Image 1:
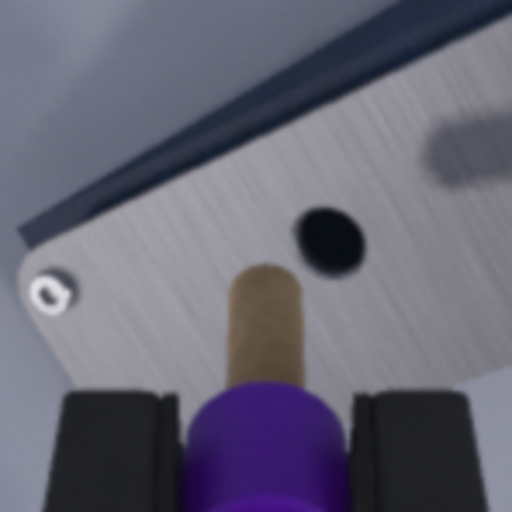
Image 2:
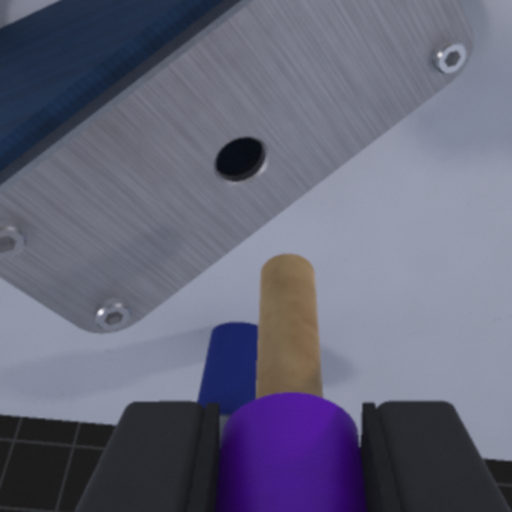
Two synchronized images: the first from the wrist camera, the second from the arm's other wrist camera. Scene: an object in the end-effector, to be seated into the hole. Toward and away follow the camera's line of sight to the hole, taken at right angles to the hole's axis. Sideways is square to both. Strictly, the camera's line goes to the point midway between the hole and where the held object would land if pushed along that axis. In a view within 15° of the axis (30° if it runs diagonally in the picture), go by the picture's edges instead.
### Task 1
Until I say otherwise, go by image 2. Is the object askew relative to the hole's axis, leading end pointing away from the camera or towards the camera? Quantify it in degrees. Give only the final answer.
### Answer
Away, 12°
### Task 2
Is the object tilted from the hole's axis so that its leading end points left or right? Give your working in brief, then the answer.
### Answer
Leading end at [287, 270]
30 mm back along its center line: [290, 484]
If it were straight, that would be at [400, 475]
The difference has a component of 98.7 px left
At about 10.62 px/mm, that's 98.7 / 10.62 = 9.3 mm
Its tail end leans asin(9.3 / 30) = 18° that way, so its leading end points right
Final answer: Right
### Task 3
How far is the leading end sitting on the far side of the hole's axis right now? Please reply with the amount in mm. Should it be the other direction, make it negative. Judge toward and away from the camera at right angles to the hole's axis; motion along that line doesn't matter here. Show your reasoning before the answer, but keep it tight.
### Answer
Image 2: leading end at [287, 270], hole at [241, 161]
Image 1: leading end at [265, 290], hole at [328, 243]
Let g be the gap along the axis, d the offset away from image 2's camera, and s the offset to the right in image 2
s ≈ -1.9 mm
In image 2 it looks 15.4 mm out along the axis: 0.63 g + 0.78 d + 0.01 s = 15.4
In image 1 it looks 7.4 mm out along the axis: 0.53 g - 0.49 d + 0.7 s = 7.4
Solving: g = 19.9 mm, d = 3.7 mm
Final answer: 3.7
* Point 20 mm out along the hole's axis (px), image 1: [261, 327]
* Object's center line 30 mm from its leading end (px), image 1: [265, 483]
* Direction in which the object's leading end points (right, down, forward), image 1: [0.00, -0.57, 0.82]
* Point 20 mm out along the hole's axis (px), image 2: [291, 246]
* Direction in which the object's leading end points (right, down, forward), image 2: [-0.02, -0.48, 0.88]
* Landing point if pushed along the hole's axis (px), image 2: [240, 183]
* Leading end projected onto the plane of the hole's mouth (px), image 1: [332, 209]
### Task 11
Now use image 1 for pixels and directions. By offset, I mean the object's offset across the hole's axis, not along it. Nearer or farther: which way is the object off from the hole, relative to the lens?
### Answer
Nearer
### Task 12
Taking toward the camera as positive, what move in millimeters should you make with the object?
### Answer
-3.7 mm
